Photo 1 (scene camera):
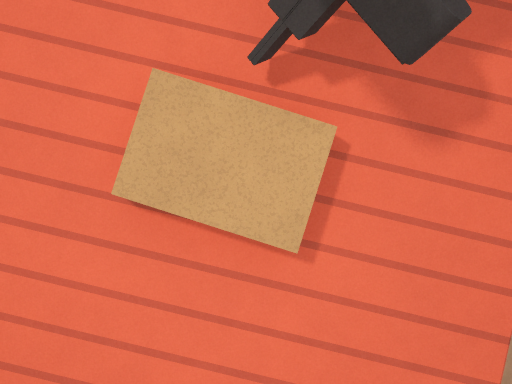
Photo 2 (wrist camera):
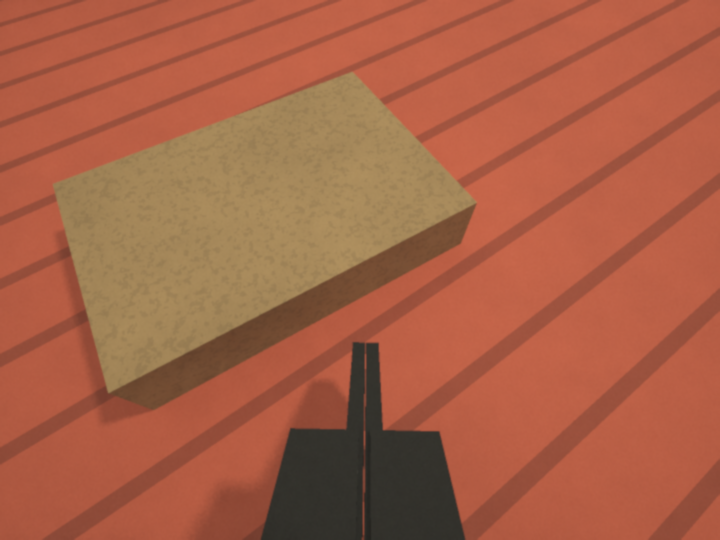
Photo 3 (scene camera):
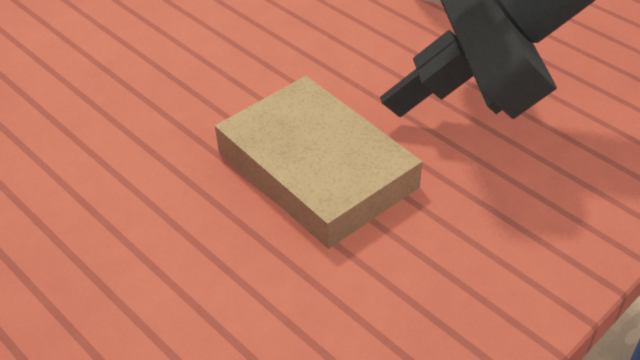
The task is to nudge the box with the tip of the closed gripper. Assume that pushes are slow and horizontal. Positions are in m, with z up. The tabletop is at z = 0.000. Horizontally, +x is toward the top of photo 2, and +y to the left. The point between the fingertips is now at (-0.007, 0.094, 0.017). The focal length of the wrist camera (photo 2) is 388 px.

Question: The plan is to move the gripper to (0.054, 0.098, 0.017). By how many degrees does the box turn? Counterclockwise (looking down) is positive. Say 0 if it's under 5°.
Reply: 24

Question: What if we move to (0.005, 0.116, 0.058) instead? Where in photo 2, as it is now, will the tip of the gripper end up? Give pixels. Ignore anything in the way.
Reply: (268, 270)

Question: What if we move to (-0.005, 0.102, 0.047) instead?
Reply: (333, 330)
